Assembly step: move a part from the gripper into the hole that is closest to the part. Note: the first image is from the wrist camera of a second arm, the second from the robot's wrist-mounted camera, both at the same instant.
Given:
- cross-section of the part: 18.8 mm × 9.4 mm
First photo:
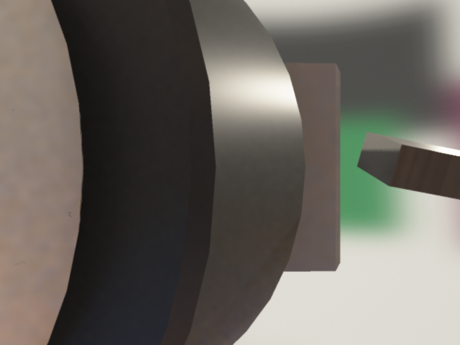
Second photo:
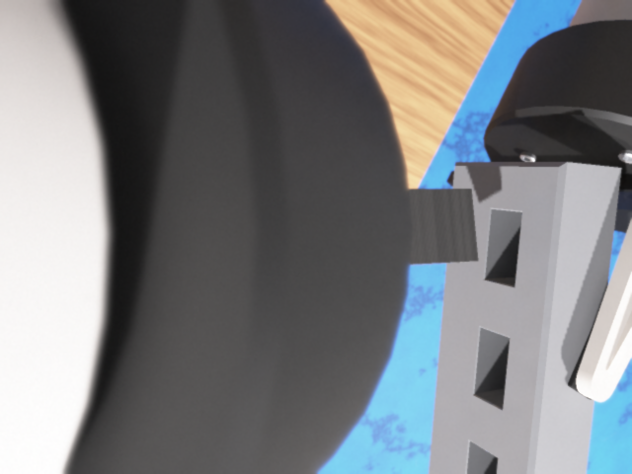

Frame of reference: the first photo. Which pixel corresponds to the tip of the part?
(376, 156)
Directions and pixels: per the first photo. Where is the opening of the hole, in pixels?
(311, 155)
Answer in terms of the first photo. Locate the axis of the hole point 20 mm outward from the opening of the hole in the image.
(390, 155)
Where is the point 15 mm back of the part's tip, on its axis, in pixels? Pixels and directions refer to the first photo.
(435, 168)
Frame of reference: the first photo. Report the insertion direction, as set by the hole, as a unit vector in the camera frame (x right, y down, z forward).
[-1.00, 0.00, -0.03]
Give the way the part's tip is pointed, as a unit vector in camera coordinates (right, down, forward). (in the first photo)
[-0.98, -0.18, -0.09]
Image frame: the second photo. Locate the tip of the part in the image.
(464, 226)
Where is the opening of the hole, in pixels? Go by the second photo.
(502, 246)
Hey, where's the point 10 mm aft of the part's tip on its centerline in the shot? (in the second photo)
(431, 227)
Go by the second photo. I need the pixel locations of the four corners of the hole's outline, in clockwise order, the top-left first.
(490, 209), (521, 212), (514, 286), (484, 278)
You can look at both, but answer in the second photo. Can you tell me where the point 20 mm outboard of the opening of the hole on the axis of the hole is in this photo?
(448, 247)
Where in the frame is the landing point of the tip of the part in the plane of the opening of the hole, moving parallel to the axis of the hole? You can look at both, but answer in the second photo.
(502, 227)
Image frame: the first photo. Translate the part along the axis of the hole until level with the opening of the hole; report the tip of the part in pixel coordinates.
(317, 156)
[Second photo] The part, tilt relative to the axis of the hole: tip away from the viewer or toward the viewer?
Toward
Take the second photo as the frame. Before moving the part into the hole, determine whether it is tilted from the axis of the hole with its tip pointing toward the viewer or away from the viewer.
Toward
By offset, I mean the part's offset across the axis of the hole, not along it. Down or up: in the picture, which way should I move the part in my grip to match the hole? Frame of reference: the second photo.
down
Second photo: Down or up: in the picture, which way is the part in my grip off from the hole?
up
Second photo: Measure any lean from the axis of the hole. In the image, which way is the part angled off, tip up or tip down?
Tip up
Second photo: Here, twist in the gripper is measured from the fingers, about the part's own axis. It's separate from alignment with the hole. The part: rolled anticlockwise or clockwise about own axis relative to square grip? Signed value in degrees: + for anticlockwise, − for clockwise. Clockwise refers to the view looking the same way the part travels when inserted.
6
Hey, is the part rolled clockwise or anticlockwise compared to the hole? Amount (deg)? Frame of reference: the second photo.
13° anticlockwise
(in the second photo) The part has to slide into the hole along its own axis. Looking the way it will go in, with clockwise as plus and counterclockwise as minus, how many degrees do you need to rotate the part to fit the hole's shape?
+13°
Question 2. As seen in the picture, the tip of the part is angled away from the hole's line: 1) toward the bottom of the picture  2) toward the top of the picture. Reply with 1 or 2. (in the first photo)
2
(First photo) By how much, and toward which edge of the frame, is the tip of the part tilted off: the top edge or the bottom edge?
11° toward the top edge
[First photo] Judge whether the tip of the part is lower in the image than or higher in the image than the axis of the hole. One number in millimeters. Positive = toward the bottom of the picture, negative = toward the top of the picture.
0
